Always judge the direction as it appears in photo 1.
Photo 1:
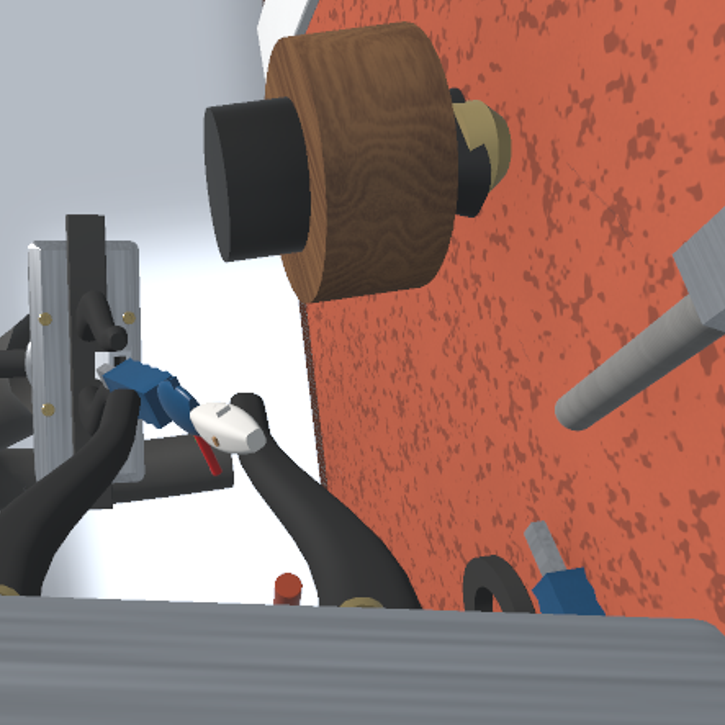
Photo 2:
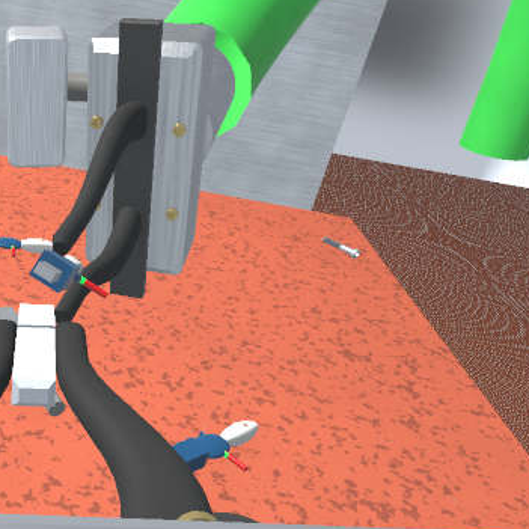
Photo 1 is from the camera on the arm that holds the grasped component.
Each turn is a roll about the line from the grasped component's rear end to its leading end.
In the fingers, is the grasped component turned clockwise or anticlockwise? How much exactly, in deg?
anticlockwise, 29°

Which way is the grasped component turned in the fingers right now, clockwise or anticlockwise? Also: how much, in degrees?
anticlockwise, 29°

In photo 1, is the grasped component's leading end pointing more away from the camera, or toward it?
away
